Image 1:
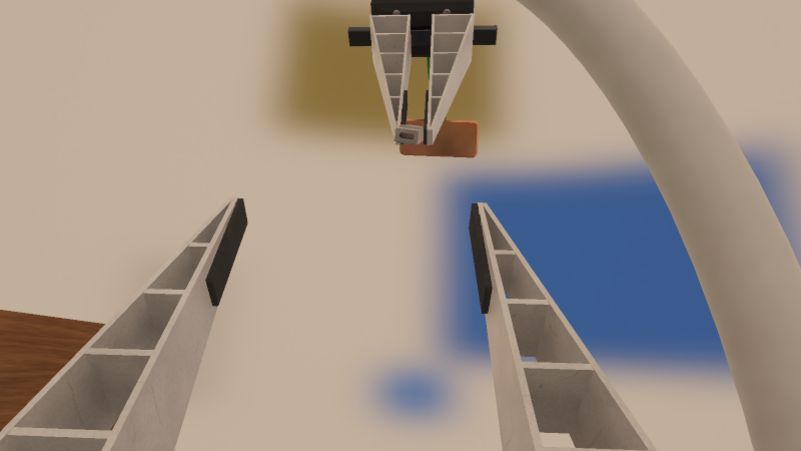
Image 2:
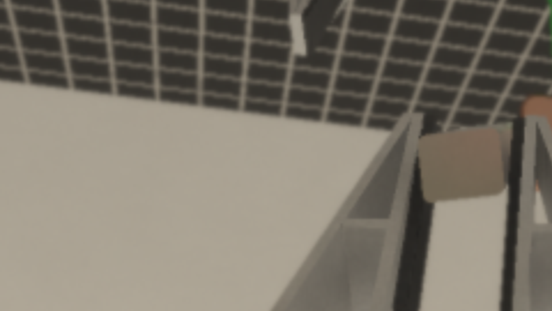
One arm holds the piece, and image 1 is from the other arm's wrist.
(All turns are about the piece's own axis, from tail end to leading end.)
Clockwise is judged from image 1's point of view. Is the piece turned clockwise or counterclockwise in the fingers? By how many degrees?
clockwise, 7°
